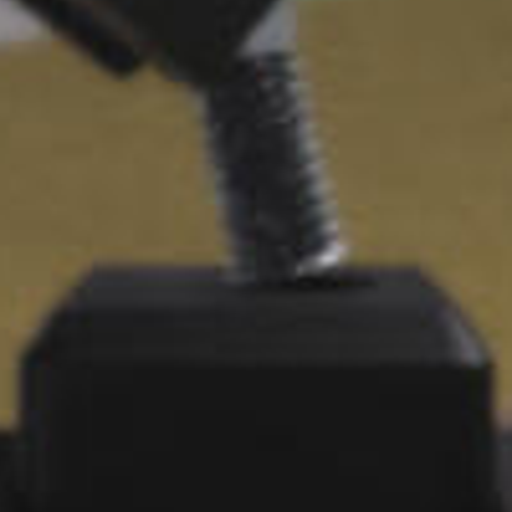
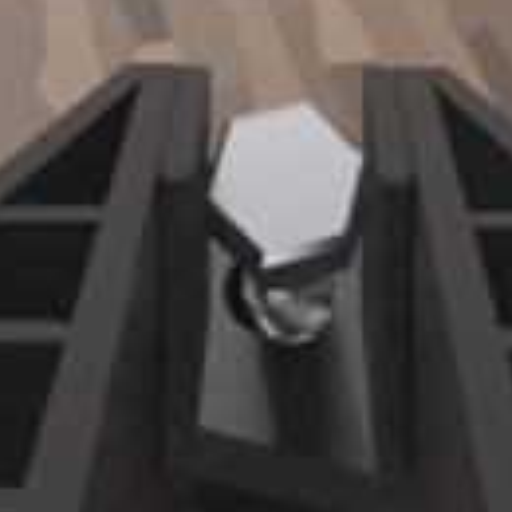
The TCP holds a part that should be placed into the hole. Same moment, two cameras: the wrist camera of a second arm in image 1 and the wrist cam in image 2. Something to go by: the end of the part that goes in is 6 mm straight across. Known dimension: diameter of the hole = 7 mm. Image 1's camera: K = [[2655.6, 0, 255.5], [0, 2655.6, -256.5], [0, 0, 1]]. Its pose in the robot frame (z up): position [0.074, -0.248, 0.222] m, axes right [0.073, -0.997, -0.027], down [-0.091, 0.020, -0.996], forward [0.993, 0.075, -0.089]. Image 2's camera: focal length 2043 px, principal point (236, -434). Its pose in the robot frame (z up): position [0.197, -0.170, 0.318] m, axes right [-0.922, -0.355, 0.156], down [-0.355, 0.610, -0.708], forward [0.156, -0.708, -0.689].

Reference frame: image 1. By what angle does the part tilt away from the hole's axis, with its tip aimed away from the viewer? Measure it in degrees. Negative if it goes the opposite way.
2.9
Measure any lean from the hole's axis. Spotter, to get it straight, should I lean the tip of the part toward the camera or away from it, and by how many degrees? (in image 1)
Toward the camera, 2.9°
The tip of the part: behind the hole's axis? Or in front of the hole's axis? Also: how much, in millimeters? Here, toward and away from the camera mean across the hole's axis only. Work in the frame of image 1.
1 mm in front
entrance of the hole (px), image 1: (305, 283)
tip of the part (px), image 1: (289, 269)
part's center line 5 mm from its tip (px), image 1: (265, 166)
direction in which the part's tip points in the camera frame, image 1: [0.23, 0.97, -0.05]
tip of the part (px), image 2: (290, 299)
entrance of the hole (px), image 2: (273, 290)
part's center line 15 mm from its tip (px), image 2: (288, 224)
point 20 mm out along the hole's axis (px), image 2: (273, 118)
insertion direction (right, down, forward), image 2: [0.01, 0.77, 0.64]
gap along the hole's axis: 1 mm
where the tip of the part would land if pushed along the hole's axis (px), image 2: (290, 305)
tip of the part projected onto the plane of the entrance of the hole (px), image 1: (289, 286)
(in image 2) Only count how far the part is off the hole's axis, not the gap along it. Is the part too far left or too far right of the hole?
right
